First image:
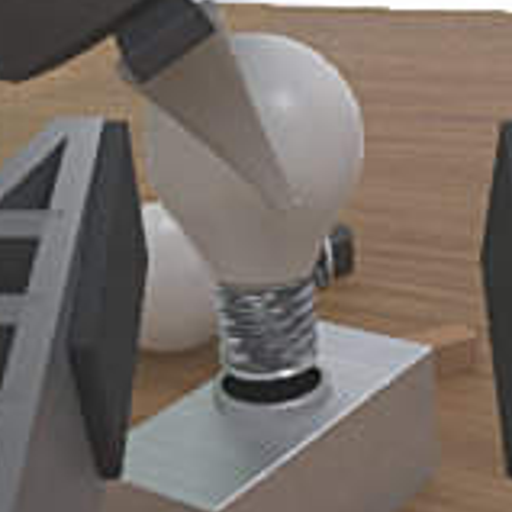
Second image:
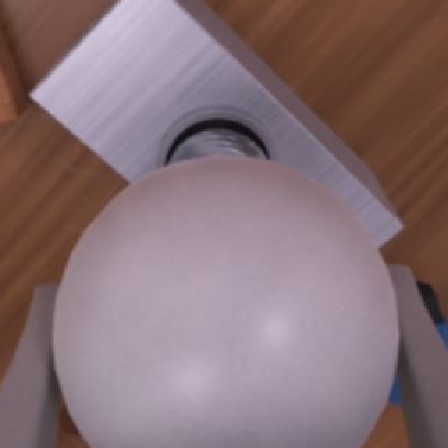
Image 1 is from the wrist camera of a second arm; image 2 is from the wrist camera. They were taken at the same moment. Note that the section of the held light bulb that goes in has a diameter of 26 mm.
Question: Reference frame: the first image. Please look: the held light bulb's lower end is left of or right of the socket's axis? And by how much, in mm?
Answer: 0.0 mm

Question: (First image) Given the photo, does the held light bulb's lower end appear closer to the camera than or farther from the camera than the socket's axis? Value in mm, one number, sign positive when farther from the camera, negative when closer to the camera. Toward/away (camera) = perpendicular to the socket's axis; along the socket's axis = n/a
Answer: 0.0
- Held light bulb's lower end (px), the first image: (269, 360)
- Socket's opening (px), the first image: (271, 379)
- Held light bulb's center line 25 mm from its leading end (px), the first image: (263, 269)
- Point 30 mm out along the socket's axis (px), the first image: (262, 270)
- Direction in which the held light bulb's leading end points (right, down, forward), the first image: [0.06, 0.97, 0.25]
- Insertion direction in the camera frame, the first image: [0.06, 0.97, 0.25]
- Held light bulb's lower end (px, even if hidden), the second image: (218, 177)
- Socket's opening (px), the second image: (217, 168)
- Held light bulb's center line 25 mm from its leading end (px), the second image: (220, 225)
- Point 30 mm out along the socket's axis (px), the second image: (220, 225)
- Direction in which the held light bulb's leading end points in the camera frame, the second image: [-0.04, -0.34, 0.94]
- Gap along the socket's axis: 5.3 mm
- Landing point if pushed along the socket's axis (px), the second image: (217, 168)
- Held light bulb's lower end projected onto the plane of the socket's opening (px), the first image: (271, 379)
